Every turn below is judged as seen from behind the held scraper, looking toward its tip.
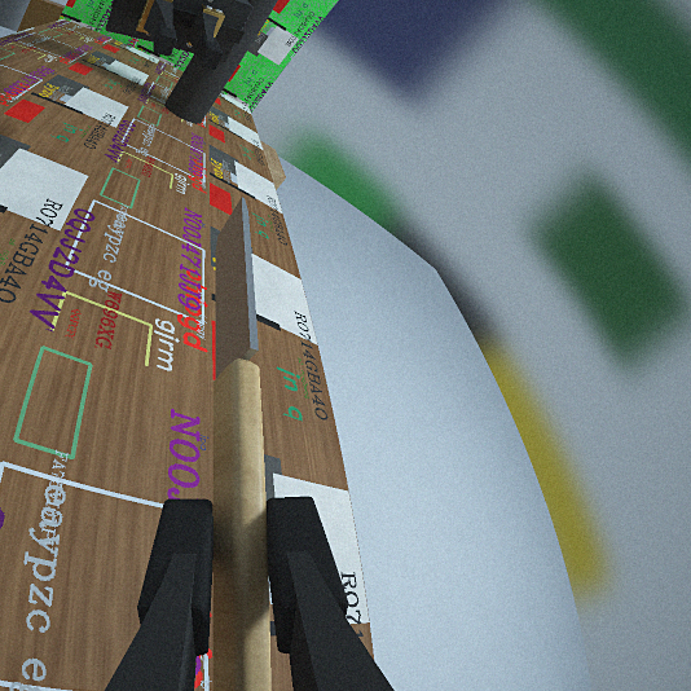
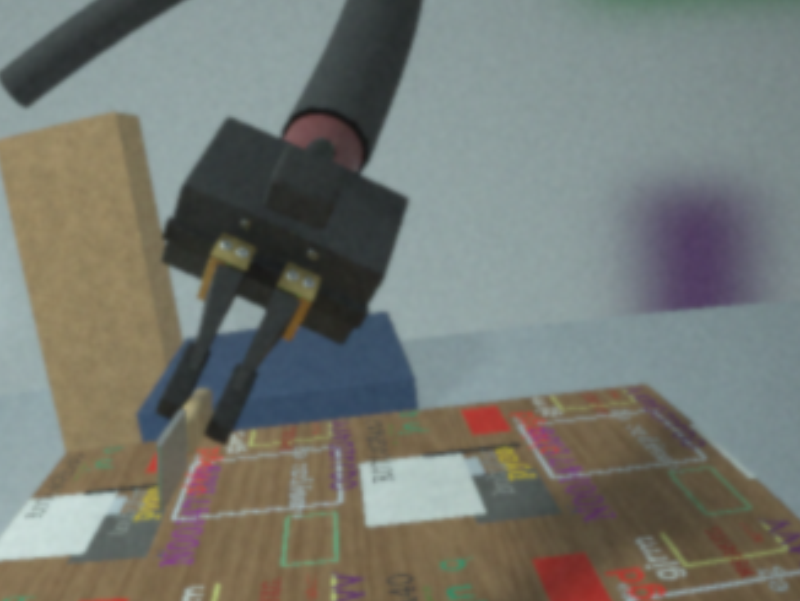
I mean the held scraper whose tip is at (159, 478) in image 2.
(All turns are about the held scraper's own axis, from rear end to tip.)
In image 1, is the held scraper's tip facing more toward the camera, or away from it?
Away

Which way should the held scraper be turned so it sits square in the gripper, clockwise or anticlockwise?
Anticlockwise

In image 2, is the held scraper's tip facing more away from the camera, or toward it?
Toward

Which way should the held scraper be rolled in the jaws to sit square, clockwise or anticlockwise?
Anticlockwise
